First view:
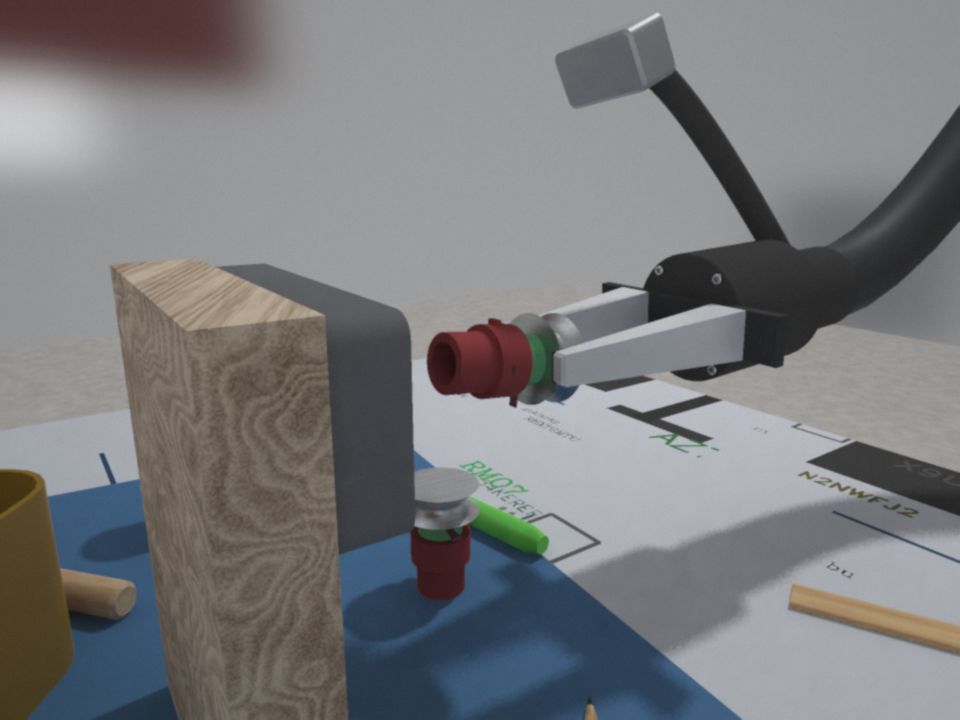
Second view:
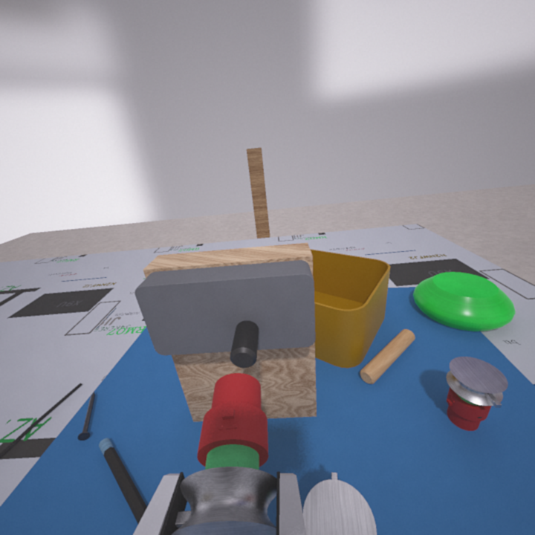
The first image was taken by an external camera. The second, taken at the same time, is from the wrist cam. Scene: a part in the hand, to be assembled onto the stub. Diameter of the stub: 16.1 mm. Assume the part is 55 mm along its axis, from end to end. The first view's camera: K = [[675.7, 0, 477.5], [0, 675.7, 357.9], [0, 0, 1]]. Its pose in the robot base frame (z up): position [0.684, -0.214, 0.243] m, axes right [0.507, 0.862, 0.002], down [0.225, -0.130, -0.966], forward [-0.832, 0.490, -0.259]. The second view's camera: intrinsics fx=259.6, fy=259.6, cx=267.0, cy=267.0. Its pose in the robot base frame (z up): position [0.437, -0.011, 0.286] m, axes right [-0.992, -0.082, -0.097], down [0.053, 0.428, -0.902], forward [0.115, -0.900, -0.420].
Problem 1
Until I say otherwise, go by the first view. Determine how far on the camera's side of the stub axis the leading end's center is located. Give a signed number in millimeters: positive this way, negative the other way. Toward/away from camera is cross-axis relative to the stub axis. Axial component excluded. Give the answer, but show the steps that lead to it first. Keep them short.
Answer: The first view: leading end at [443, 363], stub at [393, 378]
The second view: leading end at [237, 387], stub at [242, 360]
Let g be the gap along the axis, d the offset away from the first view's camera, and s the offset downward in the first view
s ≈ -2.3 mm
In the first view it looks 19.1 mm out along the axis: 0.9 g - 0.43 d = 19.1
In the second view it looks -0.6 mm across the axis (right is positive): 1.0 d - 0.07 s = -0.6
Solving: g = 20.9 mm, d = -0.8 mm
So: 0.8

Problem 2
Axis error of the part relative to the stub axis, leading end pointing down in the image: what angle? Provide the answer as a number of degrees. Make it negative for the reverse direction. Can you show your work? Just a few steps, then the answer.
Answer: Leading end at [443, 363]
50 mm back along its center line: [543, 358]
If it were straight, that would be at [548, 345]
The difference has a component of 11.6 px down in the image
At about 2.43 px/mm, that's 11.6 / 2.43 = 4.8 mm
Its back end leans asin(4.8 / 50) = 6° that way, so its leading end points up in the image
So: -6

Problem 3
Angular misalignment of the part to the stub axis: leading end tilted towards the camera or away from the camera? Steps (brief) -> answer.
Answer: Leading end at [443, 363]
50 mm back along its center line: [543, 358]
If it were straight, that would be at [548, 345]
The difference has a component of 6.0 px away from the camera
At about 1.51 px/mm, that's 6.0 / 1.51 = 4.0 mm
Its back end leans asin(4.0 / 50) = 5° that way, so its leading end points towards the camera
So: towards
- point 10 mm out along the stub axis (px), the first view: [417, 374]
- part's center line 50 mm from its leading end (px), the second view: [228, 519]
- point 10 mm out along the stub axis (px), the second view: [241, 374]
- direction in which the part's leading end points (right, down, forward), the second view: [-0.03, -0.52, 0.85]
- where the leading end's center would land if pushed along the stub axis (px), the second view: [242, 357]
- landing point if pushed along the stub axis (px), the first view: [392, 372]

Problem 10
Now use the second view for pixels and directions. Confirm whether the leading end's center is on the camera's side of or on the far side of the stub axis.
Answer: camera's side
